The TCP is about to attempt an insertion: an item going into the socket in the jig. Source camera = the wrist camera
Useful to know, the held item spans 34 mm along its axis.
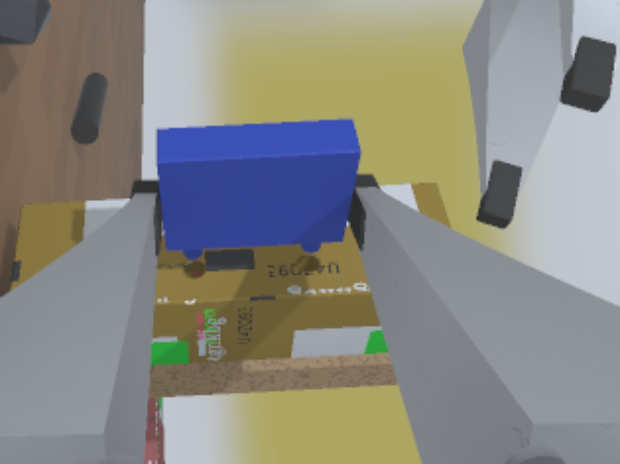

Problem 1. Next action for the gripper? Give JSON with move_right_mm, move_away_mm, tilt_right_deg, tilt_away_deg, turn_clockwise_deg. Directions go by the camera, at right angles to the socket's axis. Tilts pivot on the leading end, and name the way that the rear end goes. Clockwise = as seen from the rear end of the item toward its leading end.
{"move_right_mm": 0.0, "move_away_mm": 0.1, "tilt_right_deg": 0, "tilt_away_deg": 0, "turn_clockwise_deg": 0}
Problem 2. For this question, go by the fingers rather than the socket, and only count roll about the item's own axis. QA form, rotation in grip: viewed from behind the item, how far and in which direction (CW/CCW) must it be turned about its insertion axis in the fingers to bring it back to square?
2° CW
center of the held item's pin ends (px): [251, 249]
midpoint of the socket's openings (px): [251, 265]
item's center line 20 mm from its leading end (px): [254, 189]
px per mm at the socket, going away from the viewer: 3.6
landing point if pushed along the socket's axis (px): [251, 265]
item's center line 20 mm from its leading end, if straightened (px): [254, 189]
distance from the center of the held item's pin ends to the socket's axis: 0 mm
